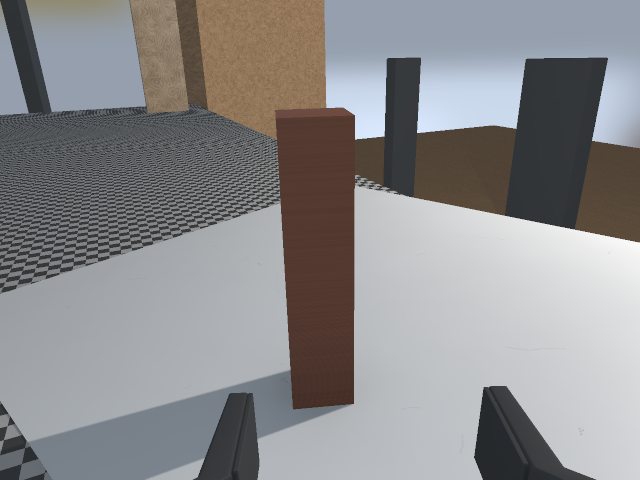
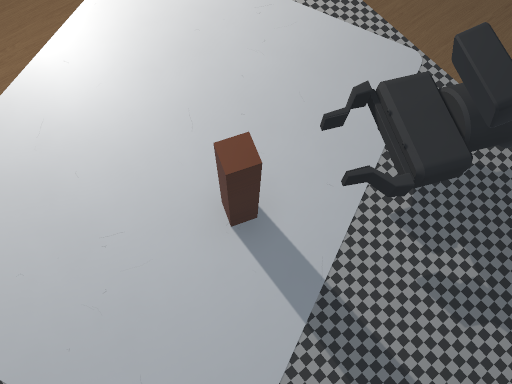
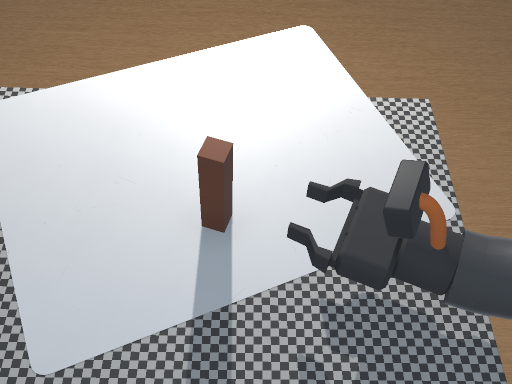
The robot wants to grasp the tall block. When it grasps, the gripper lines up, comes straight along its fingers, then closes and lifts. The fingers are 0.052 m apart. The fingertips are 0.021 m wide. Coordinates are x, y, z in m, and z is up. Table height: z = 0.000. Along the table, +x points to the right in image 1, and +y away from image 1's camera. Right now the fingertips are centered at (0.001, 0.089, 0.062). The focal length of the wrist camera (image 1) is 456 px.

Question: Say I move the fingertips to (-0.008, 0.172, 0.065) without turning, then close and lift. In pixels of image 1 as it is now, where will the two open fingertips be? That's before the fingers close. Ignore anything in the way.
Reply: (262, 267) and (391, 263)

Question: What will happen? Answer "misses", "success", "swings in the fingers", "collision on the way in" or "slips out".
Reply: success
